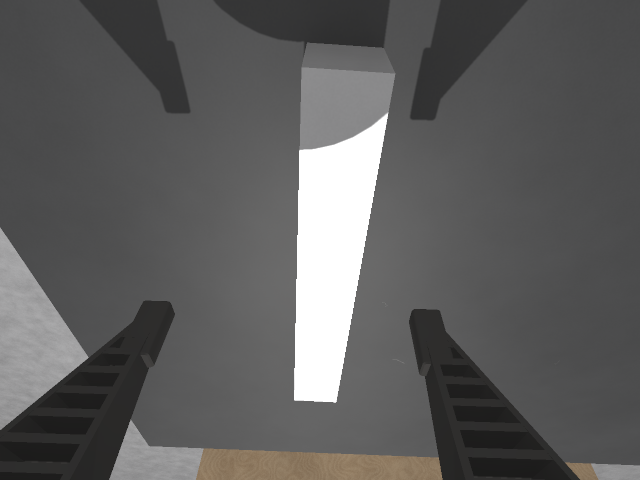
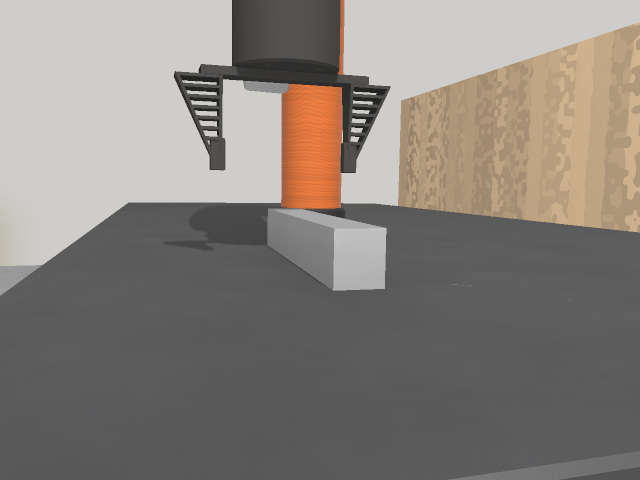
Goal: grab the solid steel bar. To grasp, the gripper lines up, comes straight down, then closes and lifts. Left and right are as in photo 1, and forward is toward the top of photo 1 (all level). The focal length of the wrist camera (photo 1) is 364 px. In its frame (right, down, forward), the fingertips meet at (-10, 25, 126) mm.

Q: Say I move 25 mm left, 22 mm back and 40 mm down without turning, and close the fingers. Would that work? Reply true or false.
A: false
